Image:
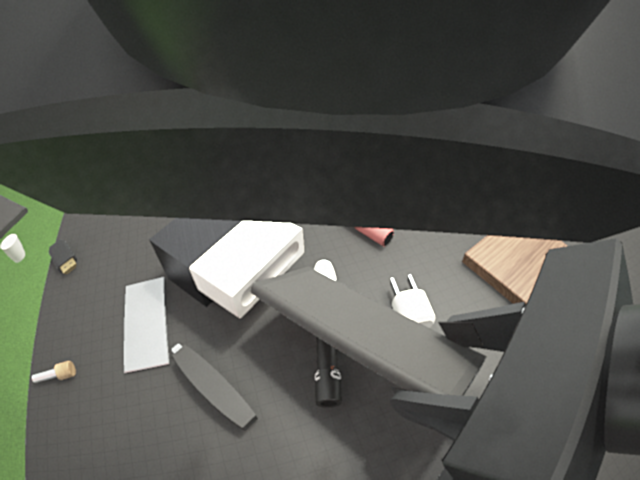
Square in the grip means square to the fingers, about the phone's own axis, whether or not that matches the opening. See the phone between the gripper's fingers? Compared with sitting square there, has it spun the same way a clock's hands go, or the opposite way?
It has spun the same way as a clock's hands, by 28°.
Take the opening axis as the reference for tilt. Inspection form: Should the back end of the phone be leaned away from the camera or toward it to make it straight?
The back end should be leaned 9° away from the camera.
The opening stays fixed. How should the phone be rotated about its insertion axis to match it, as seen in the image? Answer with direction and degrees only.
counterclockwise 28 degrees
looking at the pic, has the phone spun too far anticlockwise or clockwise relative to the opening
clockwise
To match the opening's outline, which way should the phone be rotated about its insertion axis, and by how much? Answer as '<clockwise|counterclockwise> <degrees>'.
counterclockwise 28
